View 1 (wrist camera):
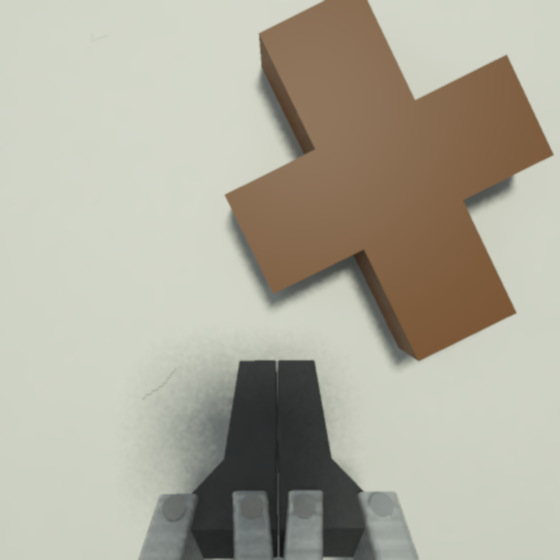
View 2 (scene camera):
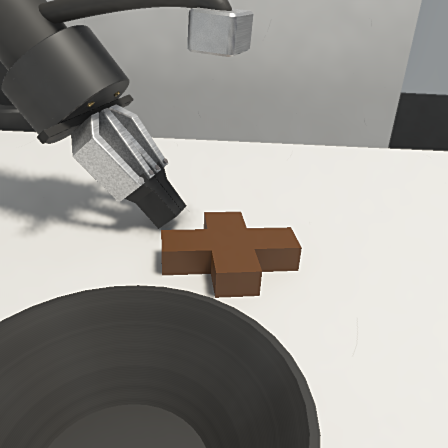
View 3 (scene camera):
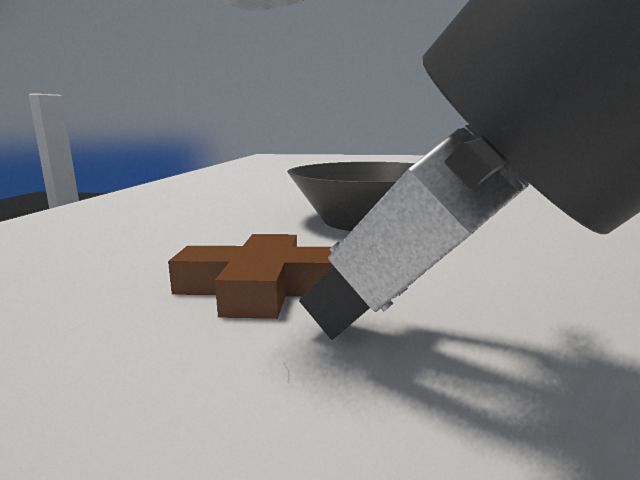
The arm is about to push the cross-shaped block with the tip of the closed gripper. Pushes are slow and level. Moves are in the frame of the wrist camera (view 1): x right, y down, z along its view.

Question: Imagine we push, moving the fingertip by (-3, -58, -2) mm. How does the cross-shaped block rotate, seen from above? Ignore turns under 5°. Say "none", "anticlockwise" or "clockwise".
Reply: clockwise
